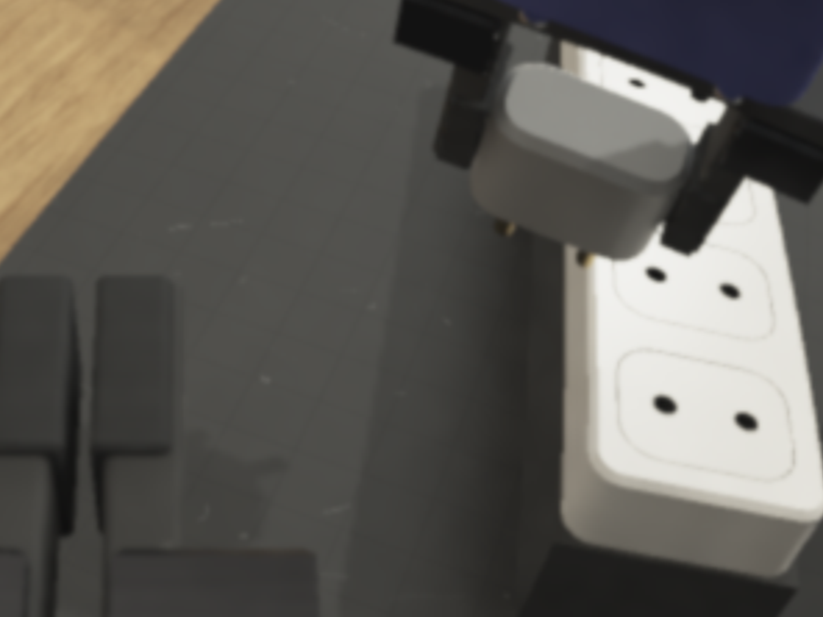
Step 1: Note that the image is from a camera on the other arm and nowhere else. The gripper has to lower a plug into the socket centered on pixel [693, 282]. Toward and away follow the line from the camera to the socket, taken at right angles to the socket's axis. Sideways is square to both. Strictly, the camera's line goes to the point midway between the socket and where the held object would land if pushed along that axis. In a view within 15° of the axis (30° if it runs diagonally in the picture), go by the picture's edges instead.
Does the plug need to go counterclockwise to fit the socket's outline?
Yes
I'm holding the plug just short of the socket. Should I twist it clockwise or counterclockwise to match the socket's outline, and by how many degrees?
Counterclockwise, 11 degrees.
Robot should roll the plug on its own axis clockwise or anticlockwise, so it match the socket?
anticlockwise
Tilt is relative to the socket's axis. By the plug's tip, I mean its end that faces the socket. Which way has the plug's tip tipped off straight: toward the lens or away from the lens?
Away from the lens, by 19°.
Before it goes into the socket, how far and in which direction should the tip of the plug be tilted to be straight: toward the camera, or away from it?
19° toward the camera
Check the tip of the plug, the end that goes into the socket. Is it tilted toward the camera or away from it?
Away from it
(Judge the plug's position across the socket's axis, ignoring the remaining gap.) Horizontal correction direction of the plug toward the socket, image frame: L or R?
R
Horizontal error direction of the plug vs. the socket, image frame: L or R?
L
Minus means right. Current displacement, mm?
35.1 mm
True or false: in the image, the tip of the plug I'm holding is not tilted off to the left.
False
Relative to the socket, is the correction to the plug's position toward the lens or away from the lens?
Away from the lens
